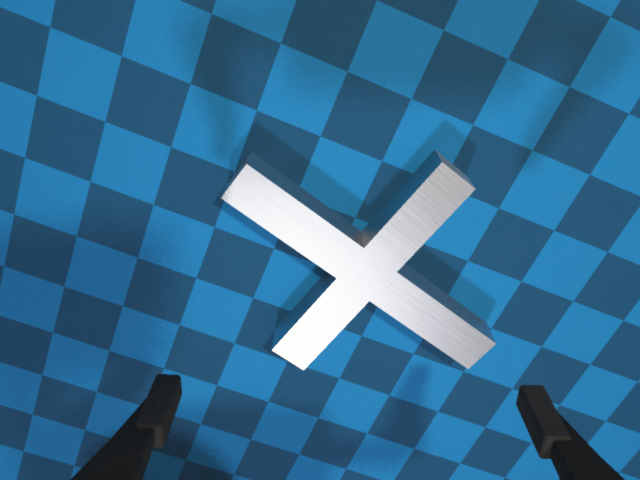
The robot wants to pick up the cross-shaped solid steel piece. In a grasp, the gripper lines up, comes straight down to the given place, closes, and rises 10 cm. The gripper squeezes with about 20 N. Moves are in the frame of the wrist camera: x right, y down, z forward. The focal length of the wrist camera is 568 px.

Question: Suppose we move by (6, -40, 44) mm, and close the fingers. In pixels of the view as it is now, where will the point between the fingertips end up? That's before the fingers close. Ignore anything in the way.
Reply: (361, 242)

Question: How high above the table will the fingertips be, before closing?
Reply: 7 mm

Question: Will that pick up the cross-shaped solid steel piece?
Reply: Yes
